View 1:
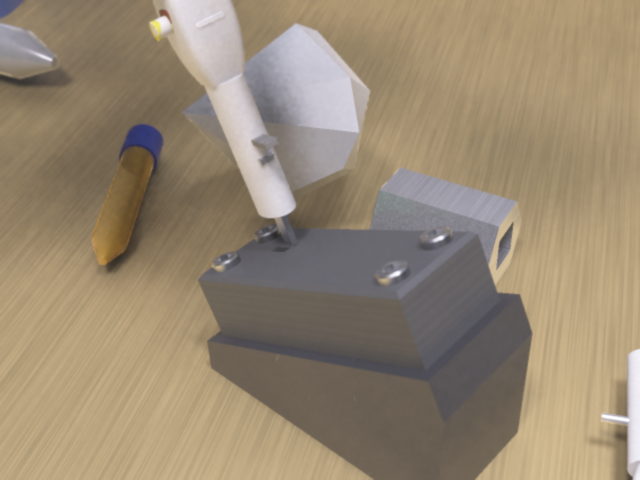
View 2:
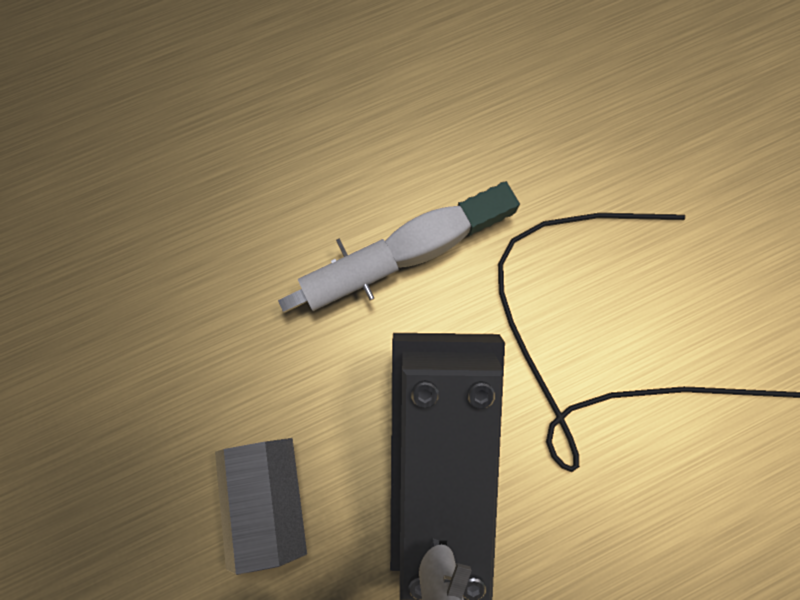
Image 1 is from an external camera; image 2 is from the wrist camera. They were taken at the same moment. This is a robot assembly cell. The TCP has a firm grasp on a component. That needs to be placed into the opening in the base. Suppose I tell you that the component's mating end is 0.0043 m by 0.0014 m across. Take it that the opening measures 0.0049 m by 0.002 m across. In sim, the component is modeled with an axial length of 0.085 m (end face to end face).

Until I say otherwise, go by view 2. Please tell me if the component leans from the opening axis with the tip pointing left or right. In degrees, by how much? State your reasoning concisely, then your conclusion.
Tip at (432, 546)
10 mm back along its center line: (437, 571)
If it were straight, that would be at (435, 573)
The difference has a component of 2.5 px right
At about 4.27 px/mm, that's 2.5 / 4.27 = 0.6 mm
Its back end leans asin(0.6 / 10) = 3° that way, so its tip points left
So: left, 3 degrees
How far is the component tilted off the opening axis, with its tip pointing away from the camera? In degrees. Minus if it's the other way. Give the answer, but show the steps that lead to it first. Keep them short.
Tip at (432, 546)
10 mm back along its center line: (437, 571)
If it were straight, that would be at (435, 573)
The difference has a component of 2.3 px closer to the camera
At about 3.78 px/mm, that's 2.3 / 3.78 = 0.6 mm
Its back end leans asin(0.6 / 10) = 3° that way, so its tip points farther from the camera
So: 3
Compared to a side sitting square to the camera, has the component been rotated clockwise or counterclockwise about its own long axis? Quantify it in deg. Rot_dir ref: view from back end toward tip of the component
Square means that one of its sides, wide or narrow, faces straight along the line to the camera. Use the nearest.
clockwise, 27 degrees
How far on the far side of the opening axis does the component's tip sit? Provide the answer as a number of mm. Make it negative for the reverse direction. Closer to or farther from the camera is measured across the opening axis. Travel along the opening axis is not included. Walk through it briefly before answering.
View 2: tip at (432, 546), opening at (443, 549)
View 1: tip at (290, 241), opening at (280, 249)
Let g be the gap along the axis, d the offset away from view 2's camera, and s the offset to the right in view 2
s ≈ -2.5 mm
In view 2 it looks -0.8 mm out along the axis: 0.58 g + 0.81 d + 0.01 s = -0.8
In view 1 it looks 0.8 mm out along the axis: 0.95 g + 0.25 d - 0.21 s = 0.8
Solving: g = 0.7 mm, d = -1.4 mm
So: -1.4
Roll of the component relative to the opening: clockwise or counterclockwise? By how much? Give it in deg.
clockwise, 17 degrees
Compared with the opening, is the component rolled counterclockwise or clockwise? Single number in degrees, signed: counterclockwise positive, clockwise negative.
-17
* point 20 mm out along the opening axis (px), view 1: (246, 168)
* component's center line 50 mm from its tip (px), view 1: (203, 29)
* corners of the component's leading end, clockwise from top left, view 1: (284, 240), (289, 237), (297, 242), (292, 245)
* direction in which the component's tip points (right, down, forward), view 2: [-0.04, -0.13, 0.99]
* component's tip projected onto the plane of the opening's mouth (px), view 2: (432, 544)
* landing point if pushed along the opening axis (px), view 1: (291, 244)
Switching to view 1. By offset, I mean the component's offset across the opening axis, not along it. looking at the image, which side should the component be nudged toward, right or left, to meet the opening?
left
